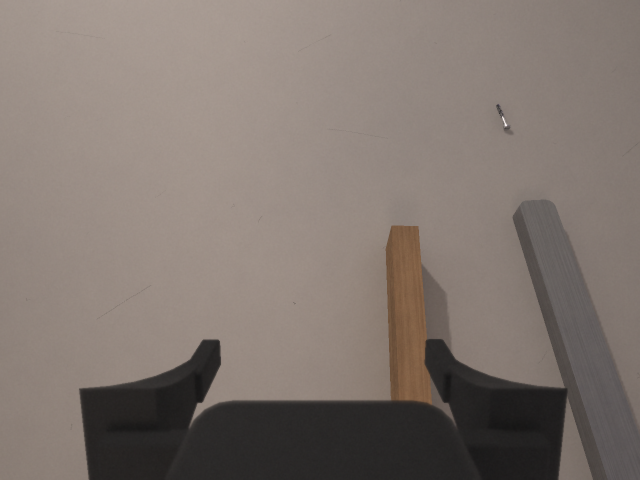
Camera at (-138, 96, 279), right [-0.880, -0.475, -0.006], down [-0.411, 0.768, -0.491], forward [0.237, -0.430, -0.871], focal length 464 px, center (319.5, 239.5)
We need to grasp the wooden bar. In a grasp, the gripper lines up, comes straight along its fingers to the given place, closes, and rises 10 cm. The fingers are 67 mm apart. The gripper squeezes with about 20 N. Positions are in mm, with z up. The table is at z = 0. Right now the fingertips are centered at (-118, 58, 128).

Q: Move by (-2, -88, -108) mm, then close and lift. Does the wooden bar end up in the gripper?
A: Yes.

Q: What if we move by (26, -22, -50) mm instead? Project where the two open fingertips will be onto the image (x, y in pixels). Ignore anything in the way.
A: (221, 313) and (367, 313)

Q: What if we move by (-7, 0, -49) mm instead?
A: (258, 393) and (418, 393)

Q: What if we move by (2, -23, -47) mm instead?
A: (267, 334) and (419, 334)

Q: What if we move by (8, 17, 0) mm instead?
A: (168, 387) and (379, 387)

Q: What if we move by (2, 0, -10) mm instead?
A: (222, 358) and (415, 358)

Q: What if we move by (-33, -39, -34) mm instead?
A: (357, 330) and (519, 330)

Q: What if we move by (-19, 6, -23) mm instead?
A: (267, 408) and (455, 408)
